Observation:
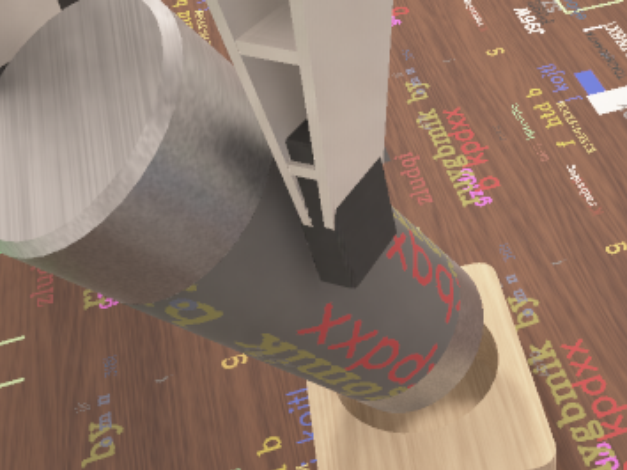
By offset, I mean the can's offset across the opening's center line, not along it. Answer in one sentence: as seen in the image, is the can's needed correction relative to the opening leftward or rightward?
Its needed correction is leftward.
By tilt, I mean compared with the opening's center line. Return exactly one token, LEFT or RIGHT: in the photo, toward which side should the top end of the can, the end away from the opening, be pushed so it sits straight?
RIGHT
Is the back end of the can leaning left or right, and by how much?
Left, 25°
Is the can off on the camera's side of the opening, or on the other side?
the other side
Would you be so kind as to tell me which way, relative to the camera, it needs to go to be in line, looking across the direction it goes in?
Toward the camera
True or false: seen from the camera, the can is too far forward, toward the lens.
False
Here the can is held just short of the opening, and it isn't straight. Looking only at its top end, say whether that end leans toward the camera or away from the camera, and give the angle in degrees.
Toward the camera, 9°
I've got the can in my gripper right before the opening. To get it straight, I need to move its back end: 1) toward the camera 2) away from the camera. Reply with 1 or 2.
2
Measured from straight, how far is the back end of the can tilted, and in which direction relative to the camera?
9°, toward the camera
